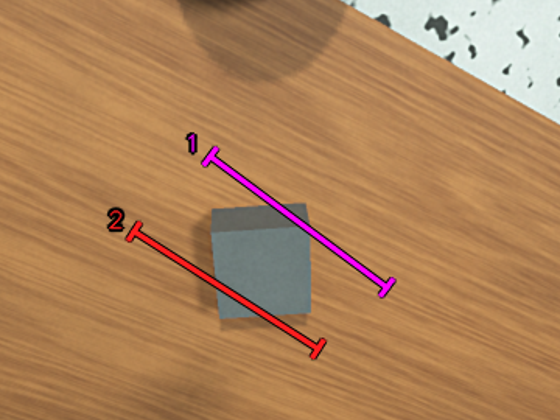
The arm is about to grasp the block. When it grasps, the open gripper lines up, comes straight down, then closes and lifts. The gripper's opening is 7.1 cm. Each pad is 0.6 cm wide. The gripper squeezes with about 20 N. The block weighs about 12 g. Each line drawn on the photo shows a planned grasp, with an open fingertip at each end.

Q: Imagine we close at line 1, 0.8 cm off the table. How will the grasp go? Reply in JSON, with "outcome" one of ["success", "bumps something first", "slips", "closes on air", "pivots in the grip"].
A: {"outcome": "slips"}
